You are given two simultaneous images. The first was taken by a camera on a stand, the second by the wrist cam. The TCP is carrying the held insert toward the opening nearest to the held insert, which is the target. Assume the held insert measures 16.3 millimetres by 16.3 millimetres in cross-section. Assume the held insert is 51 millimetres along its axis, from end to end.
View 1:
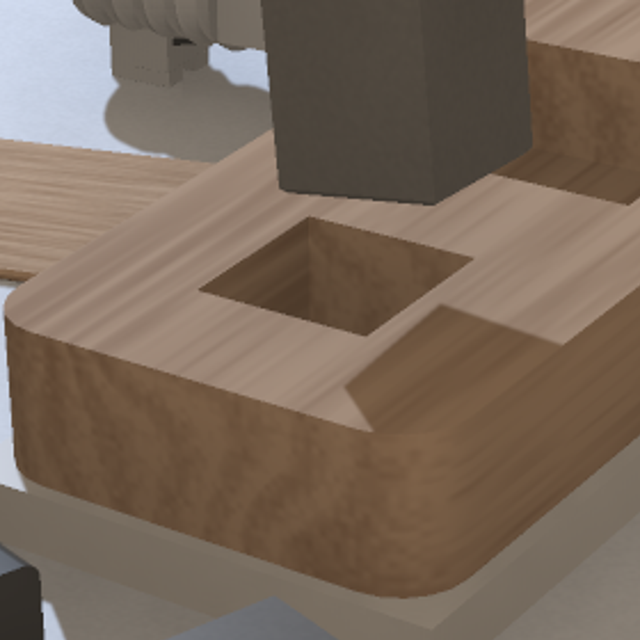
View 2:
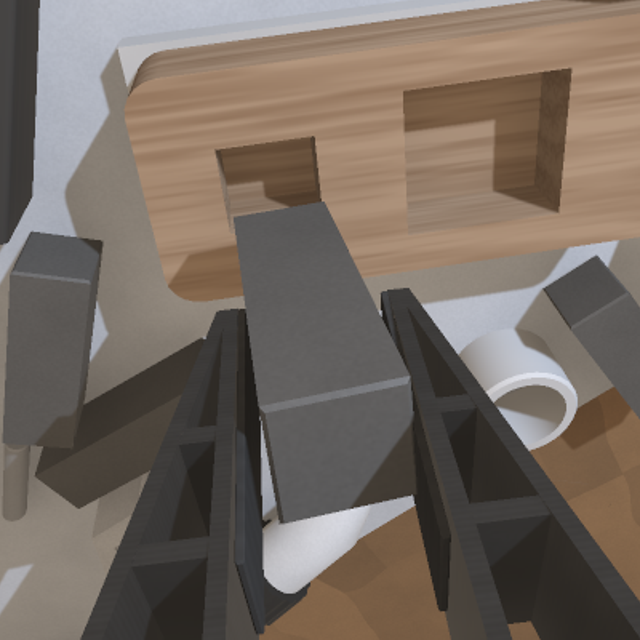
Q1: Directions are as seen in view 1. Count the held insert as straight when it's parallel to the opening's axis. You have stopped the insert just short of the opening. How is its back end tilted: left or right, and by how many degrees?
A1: Left, 4.7°
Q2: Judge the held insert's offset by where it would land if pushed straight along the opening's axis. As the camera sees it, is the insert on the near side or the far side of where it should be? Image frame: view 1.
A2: the near side
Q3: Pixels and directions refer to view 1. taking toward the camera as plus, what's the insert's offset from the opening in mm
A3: +3.0 mm
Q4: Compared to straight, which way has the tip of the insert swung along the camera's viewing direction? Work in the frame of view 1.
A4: Toward the camera
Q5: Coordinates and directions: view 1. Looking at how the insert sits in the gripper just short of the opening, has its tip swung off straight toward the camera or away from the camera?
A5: Its tip has swung 7.5° toward the camera.
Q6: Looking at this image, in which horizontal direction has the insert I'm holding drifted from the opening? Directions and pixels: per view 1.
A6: To the right.
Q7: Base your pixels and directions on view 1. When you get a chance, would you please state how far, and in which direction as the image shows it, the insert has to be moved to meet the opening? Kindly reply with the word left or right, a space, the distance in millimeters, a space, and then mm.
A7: left 6.3 mm
